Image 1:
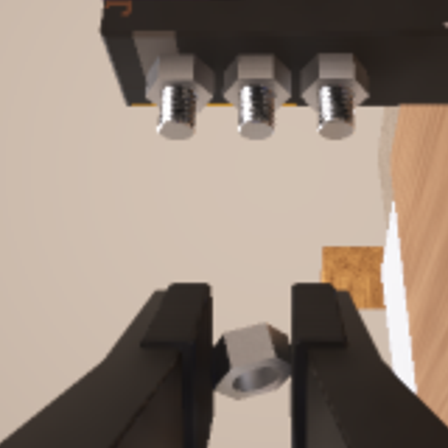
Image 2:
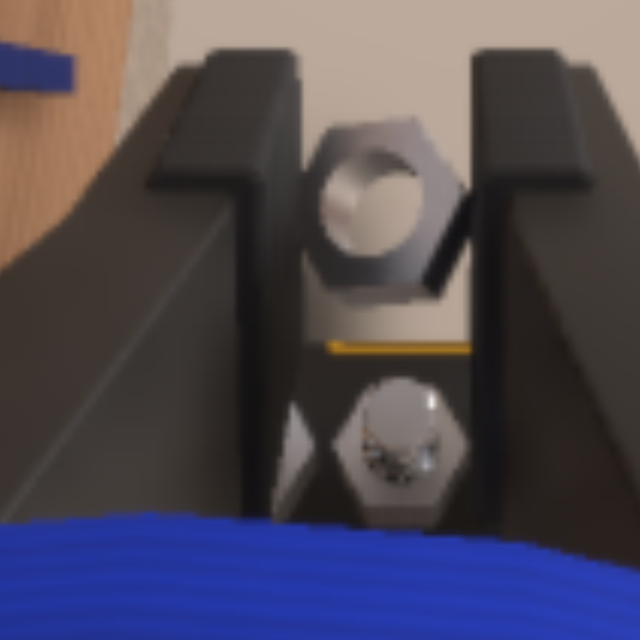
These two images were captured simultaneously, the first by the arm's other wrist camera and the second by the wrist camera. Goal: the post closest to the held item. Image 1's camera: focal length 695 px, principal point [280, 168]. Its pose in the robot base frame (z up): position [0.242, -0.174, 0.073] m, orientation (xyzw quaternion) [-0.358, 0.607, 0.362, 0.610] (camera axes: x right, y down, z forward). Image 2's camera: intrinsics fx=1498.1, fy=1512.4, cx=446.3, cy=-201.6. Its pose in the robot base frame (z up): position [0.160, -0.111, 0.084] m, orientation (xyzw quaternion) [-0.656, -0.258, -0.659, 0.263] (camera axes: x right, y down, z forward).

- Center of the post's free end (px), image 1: [256, 131]
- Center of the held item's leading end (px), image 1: [246, 344]
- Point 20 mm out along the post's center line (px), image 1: [254, 217]
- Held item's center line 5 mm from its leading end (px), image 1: [253, 369]
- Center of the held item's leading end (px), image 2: [396, 224]
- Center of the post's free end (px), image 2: [399, 413]
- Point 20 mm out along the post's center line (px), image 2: [394, 331]
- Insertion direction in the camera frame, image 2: [0.00, 0.68, 0.73]
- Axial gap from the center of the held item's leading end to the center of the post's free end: 45.5 mm
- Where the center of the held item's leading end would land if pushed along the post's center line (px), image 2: [406, 435]
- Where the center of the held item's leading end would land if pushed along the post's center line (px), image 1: [251, 125]

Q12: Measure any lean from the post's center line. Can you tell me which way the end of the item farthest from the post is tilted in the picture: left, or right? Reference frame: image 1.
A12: Right

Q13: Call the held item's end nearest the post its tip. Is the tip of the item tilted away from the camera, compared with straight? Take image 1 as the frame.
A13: Yes

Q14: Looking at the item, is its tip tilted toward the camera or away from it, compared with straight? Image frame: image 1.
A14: away

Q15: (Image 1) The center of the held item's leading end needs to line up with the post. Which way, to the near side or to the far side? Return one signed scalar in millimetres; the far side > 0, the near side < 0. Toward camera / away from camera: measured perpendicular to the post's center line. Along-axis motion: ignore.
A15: +2.2

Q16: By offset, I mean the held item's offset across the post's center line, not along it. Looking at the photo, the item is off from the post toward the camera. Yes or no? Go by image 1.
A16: Yes

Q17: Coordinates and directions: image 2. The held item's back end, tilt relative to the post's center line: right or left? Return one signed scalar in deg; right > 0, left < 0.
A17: -15.8

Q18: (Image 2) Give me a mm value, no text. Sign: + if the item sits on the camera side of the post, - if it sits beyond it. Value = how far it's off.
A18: 2.3

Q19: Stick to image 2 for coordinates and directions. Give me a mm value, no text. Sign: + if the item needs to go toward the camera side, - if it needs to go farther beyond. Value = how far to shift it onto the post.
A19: -2.3

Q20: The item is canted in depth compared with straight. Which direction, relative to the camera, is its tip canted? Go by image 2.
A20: Away from the camera
